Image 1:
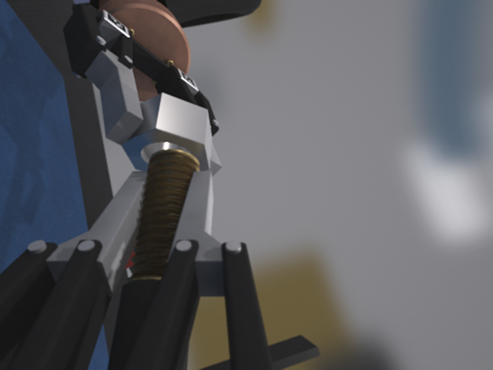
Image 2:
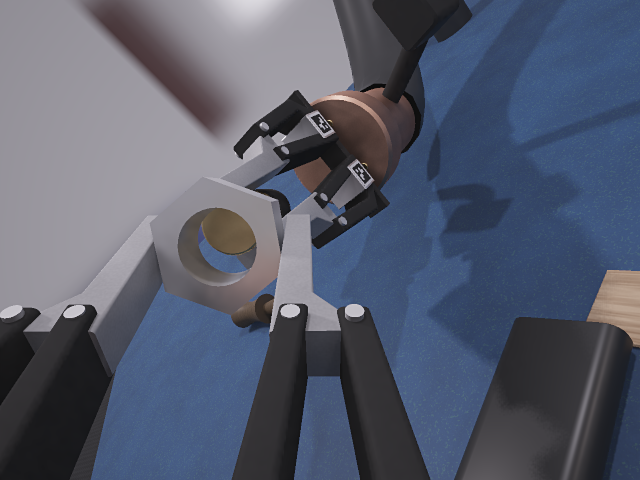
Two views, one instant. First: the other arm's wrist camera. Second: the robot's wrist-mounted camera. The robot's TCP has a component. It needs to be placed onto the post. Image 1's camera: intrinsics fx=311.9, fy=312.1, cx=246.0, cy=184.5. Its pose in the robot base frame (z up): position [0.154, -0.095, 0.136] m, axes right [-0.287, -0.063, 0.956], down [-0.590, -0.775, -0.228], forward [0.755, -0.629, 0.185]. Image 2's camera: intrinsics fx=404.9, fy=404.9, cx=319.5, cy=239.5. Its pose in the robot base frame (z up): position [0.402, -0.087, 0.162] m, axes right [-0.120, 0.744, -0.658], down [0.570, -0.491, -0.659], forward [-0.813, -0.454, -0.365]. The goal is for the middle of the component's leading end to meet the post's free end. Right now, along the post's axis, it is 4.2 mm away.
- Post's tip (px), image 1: [175, 162]
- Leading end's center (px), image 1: [167, 157]
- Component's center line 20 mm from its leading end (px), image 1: [172, 125]
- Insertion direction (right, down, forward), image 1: [0.00, 0.88, -0.48]
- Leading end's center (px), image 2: [232, 239]
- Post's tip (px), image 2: [231, 224]
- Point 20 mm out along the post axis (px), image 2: [217, 229]
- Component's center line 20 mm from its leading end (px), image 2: [217, 247]
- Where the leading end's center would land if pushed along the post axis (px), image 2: [234, 238]
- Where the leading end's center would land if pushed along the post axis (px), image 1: [166, 165]

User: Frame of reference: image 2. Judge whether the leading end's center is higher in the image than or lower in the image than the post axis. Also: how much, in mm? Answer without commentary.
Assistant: Lower, 5.1 mm

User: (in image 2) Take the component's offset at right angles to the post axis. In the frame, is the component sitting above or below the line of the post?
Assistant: Below

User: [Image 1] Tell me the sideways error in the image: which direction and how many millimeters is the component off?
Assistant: Left, 3.6 mm
